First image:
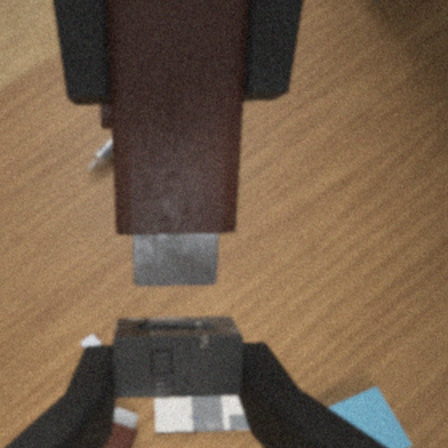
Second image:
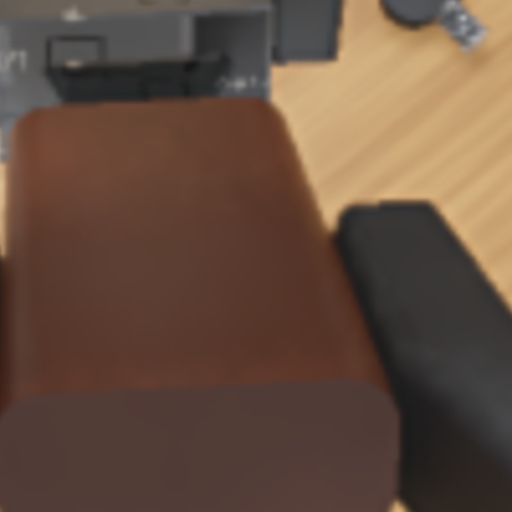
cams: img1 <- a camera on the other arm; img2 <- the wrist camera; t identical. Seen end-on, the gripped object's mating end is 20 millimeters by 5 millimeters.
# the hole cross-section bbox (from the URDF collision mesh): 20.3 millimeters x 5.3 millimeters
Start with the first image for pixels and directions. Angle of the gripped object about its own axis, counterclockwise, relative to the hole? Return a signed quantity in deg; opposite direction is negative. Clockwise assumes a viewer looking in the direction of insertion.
0
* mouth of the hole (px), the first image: (174, 325)
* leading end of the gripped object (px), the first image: (174, 283)
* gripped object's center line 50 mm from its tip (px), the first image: (176, 35)
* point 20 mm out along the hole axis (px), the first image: (175, 244)
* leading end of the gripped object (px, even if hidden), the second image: (141, 123)
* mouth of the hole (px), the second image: (135, 88)
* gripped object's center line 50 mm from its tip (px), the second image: (177, 361)
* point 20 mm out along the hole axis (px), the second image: (146, 157)
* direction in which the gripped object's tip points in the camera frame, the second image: [0.00, -0.50, 0.87]
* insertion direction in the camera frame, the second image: [0.00, -0.50, 0.87]
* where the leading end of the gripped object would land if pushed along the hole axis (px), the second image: (135, 88)
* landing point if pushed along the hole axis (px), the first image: (174, 325)
